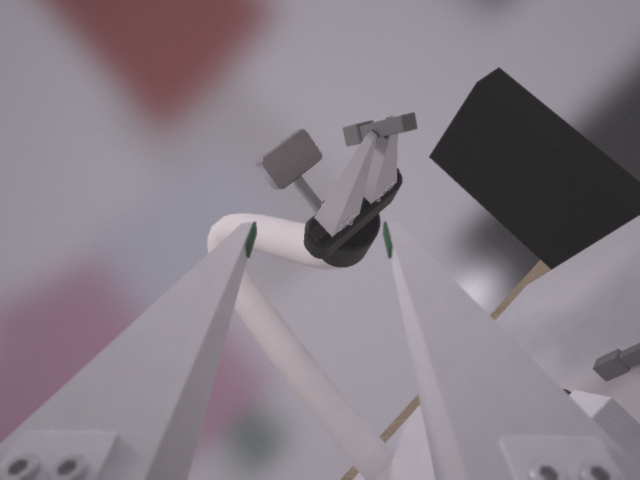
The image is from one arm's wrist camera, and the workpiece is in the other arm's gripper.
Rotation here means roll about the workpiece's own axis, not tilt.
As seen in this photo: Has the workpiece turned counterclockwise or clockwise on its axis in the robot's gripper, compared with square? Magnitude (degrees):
Clockwise, 22°
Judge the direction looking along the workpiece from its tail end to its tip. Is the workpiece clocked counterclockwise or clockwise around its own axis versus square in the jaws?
Counterclockwise
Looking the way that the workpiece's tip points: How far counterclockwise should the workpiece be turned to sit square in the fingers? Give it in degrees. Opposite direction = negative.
-22
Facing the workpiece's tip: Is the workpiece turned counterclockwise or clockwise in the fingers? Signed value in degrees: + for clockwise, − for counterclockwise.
22
